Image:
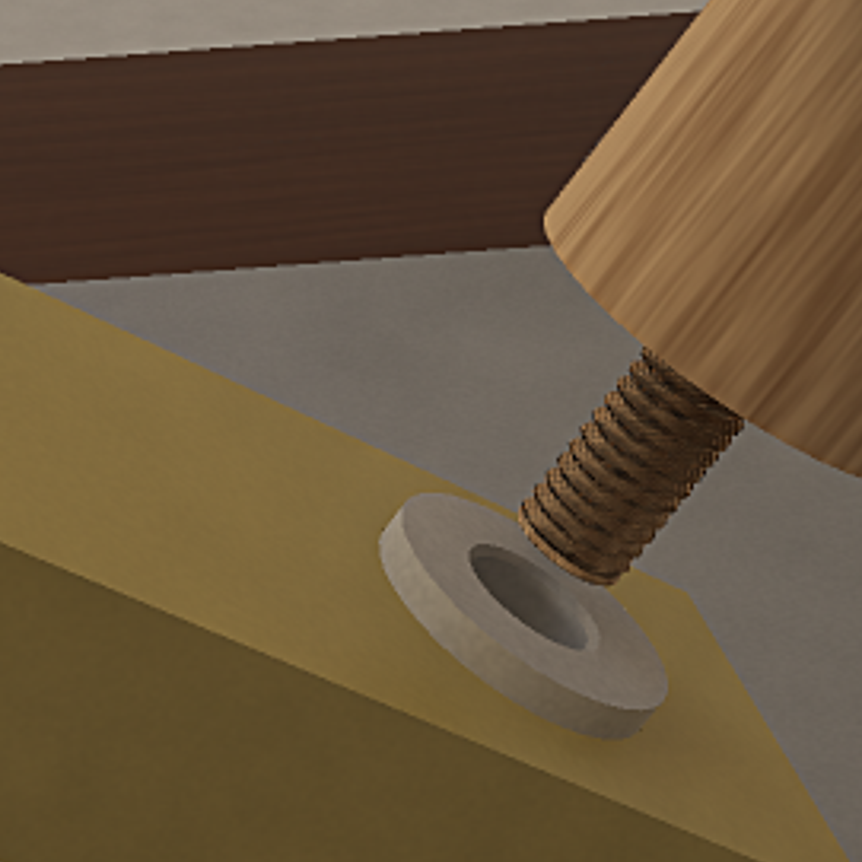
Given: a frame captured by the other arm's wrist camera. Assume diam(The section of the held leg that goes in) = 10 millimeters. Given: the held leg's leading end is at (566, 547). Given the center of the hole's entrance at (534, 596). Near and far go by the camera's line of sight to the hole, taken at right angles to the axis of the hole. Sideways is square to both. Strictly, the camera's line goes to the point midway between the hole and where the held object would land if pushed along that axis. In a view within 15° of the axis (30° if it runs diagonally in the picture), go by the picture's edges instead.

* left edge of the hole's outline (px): (478, 553)
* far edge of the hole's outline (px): (549, 578)
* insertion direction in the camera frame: [-0.49, 0.78, 0.38]
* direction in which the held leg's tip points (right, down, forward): [-0.48, 0.78, 0.41]
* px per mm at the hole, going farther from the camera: 4.4
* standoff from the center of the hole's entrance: 3.3 mm
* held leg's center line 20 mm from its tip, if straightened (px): (719, 353)
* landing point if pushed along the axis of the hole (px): (542, 577)
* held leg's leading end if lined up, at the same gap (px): (559, 565)
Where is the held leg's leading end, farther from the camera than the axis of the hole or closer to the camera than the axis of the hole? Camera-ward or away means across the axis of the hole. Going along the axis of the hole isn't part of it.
farther
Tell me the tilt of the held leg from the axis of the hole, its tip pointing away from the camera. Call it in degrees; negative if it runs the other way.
2
